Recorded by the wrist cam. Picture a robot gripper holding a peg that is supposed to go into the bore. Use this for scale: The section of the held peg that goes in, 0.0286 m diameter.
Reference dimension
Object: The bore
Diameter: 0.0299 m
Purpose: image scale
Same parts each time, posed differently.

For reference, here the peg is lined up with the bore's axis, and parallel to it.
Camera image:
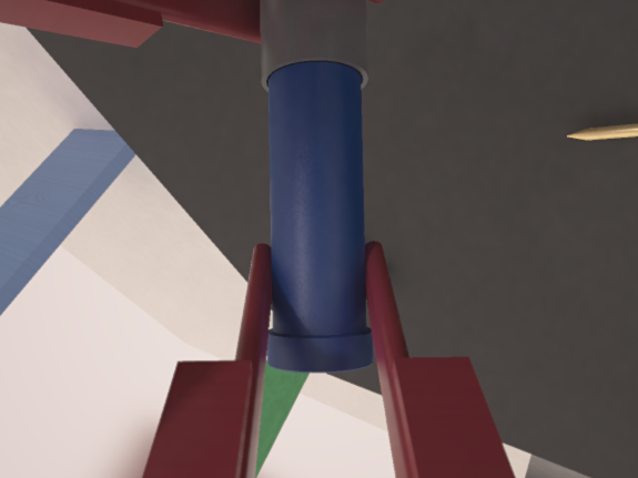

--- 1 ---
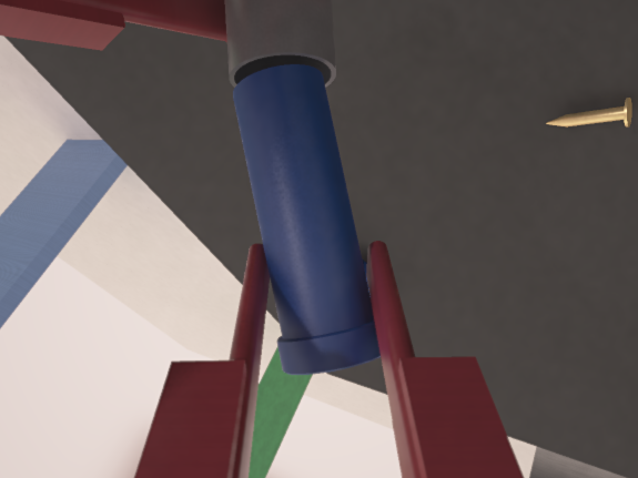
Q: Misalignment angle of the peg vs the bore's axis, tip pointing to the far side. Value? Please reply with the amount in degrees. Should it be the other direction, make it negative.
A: 0.9
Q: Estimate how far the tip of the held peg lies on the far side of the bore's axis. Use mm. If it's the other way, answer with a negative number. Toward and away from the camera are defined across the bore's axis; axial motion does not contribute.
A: 1.7
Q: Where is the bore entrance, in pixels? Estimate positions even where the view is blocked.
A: [282, 78]

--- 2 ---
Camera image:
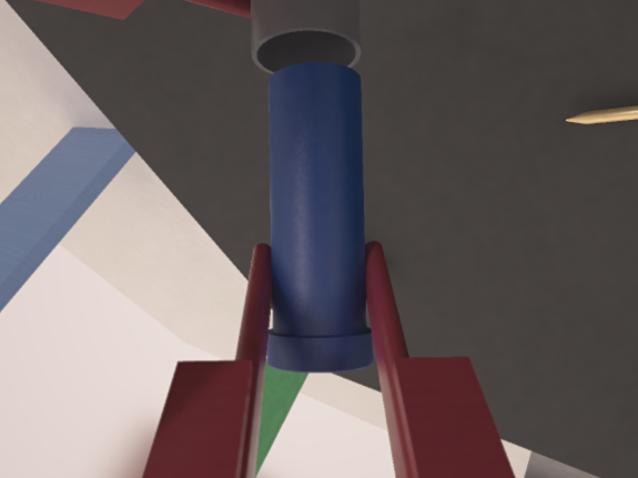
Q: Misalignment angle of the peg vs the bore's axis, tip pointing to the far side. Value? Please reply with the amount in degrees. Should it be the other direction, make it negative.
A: 0.0
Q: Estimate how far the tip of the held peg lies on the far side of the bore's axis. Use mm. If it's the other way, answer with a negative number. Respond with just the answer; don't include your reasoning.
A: 3.6
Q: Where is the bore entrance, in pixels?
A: [306, 56]

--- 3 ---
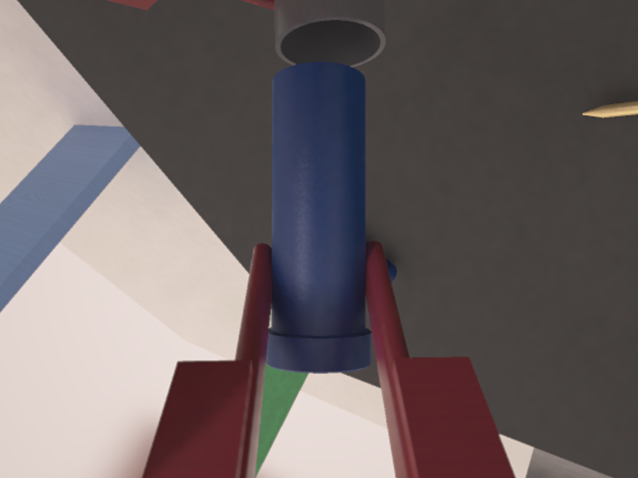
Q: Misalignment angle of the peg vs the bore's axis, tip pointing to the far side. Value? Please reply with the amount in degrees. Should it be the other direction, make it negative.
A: 0.0
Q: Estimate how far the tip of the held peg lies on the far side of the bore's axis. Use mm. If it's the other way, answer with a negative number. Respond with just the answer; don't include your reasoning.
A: 4.2
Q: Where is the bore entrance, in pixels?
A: [330, 47]

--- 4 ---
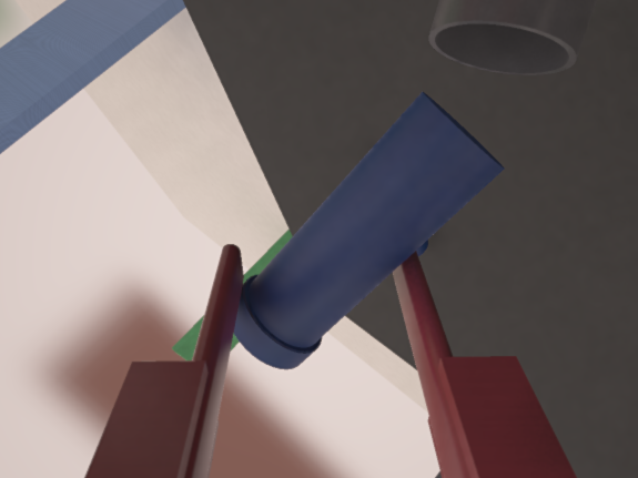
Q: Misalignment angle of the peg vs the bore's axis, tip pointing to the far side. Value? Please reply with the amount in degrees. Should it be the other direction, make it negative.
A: -11.8
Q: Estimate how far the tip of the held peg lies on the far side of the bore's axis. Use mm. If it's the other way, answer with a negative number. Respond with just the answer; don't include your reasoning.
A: 7.1
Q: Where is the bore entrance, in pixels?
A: [498, 50]

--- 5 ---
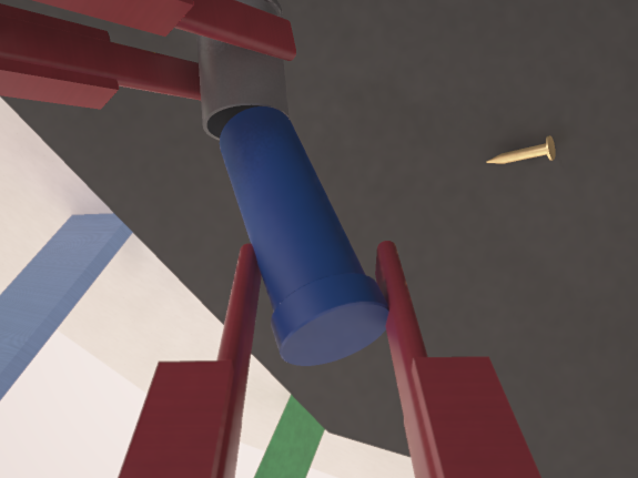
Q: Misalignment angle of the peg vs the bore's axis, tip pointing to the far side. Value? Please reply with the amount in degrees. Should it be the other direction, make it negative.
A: 25.9
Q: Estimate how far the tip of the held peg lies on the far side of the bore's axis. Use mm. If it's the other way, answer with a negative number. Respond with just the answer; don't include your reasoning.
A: -1.5
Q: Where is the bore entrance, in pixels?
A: [246, 125]

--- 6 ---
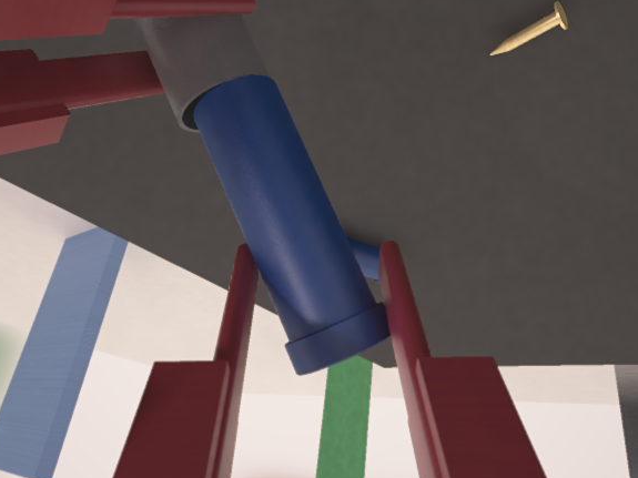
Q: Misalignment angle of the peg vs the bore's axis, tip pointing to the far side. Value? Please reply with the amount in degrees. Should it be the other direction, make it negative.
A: 3.0
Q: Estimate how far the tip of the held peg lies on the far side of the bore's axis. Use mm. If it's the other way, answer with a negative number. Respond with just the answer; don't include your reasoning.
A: -0.5
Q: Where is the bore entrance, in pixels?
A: [226, 105]

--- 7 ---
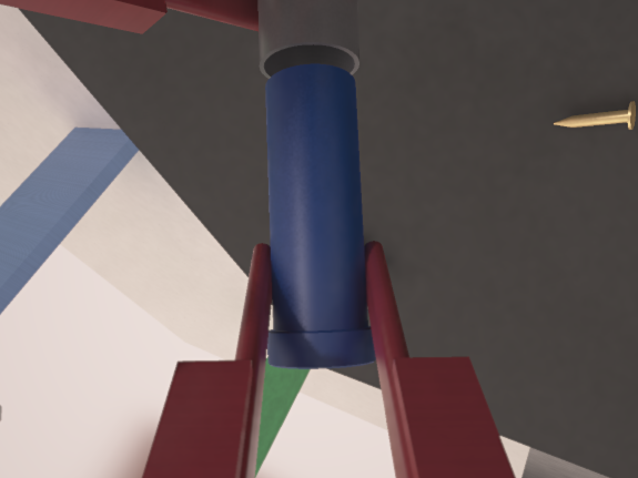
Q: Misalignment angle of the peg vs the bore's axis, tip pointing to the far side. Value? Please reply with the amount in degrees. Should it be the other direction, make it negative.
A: 4.1
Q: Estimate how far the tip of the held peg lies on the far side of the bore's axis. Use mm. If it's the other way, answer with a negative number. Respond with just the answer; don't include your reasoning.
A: -5.0
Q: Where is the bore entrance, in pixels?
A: [309, 67]
